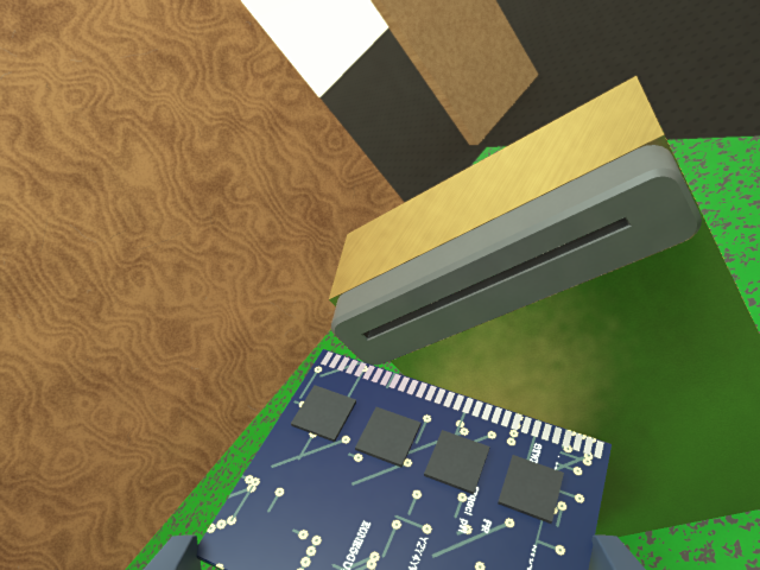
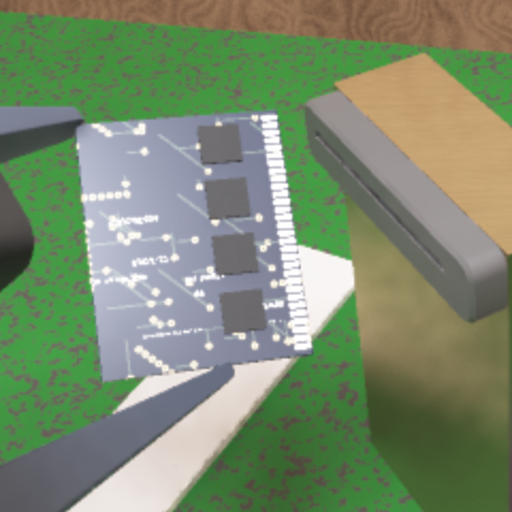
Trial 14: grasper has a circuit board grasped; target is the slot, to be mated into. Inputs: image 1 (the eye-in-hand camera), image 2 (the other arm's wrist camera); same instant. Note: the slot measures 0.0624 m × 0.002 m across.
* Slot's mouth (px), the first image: (481, 286)
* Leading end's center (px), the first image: (457, 394)
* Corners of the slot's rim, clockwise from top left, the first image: (364, 333), (621, 220), (625, 227), (369, 338)
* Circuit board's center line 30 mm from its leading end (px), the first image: (402, 528)
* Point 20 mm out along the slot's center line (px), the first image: (480, 357)
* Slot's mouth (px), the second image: (375, 196)
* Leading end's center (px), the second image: (294, 229)
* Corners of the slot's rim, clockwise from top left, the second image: (316, 131), (441, 263), (441, 270), (317, 137)
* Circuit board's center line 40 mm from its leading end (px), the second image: (123, 247)
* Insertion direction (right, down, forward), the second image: [0.84, -0.35, 0.41]
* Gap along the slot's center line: 16 mm
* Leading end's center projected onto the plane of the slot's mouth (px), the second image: (354, 206)
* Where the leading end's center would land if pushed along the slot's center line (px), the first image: (459, 337)
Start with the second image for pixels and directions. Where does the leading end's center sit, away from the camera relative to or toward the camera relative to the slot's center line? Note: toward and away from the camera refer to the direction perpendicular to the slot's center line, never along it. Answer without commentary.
Away
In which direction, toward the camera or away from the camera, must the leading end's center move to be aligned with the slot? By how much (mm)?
Toward, 16 mm
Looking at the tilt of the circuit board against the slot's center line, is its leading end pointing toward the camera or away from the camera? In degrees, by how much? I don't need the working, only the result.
Toward, 8°
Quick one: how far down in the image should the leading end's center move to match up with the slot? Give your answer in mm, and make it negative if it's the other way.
0
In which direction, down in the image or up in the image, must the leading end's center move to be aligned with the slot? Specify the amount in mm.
0 mm
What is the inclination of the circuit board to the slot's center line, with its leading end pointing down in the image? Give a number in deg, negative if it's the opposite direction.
+15
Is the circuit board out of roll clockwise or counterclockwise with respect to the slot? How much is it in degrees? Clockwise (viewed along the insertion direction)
Clockwise, 36°
